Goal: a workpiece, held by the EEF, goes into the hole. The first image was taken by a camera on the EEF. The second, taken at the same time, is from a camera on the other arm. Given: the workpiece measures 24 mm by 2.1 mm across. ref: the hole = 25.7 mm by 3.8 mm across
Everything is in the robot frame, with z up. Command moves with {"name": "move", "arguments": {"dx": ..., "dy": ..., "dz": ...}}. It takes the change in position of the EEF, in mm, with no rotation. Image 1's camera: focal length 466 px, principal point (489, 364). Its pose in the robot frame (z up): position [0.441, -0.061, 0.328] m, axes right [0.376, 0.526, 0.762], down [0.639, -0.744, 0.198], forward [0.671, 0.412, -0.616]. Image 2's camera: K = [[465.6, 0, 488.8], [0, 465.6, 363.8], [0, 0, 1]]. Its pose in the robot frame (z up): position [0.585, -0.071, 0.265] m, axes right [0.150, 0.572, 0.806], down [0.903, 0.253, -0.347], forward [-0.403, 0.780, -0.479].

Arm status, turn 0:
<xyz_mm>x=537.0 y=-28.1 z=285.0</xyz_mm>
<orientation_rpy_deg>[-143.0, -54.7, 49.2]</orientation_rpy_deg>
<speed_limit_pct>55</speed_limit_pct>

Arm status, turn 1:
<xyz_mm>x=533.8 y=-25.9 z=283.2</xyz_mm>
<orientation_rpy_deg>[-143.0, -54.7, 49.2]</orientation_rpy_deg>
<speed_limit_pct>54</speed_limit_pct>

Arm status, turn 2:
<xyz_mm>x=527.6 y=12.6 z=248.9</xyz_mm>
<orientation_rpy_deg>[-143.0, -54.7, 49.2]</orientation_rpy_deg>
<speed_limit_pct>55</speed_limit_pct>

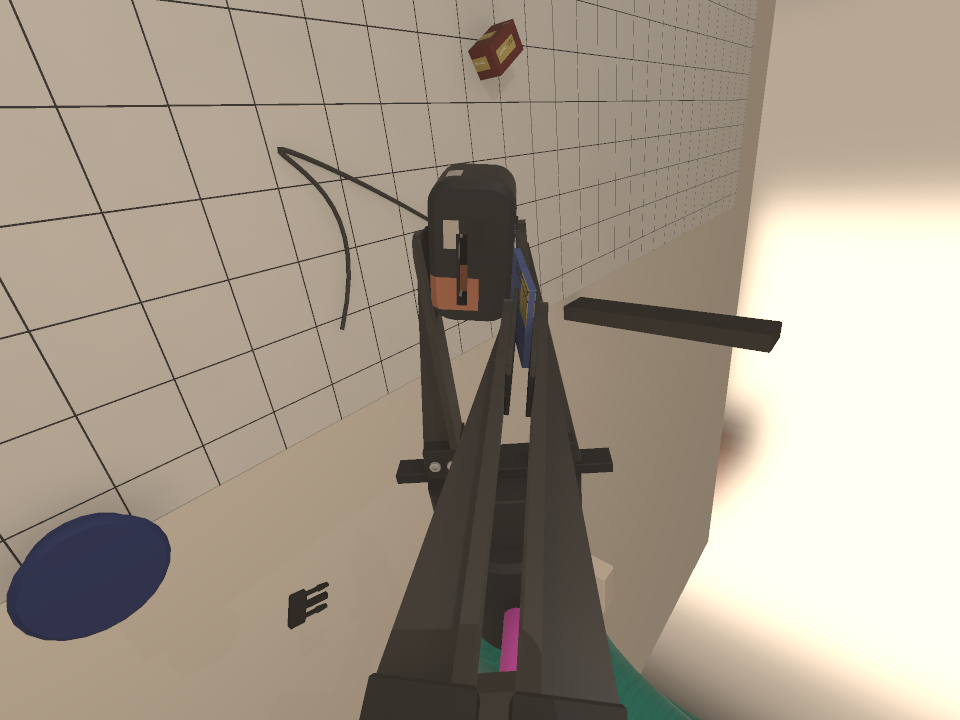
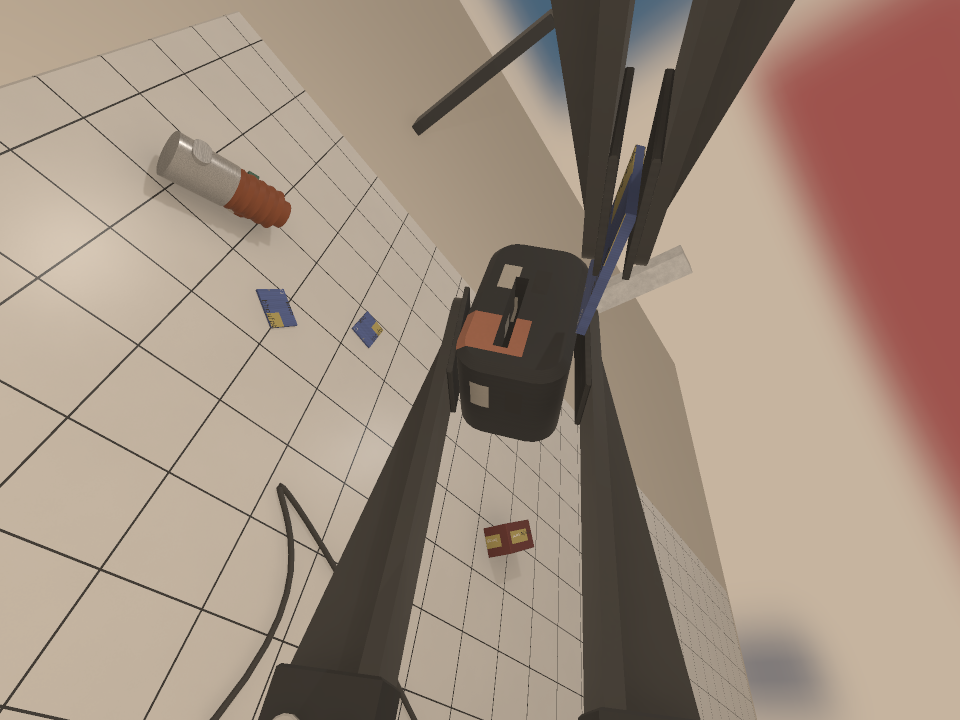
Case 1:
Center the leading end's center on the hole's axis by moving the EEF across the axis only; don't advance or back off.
{"name": "move", "arguments": {"dx": -7.0, "dy": -8.7, "dz": -14.1}}
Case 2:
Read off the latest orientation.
[-143.0, -54.7, 49.2]
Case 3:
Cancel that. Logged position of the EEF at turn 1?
x=533.8 y=-25.9 z=283.2
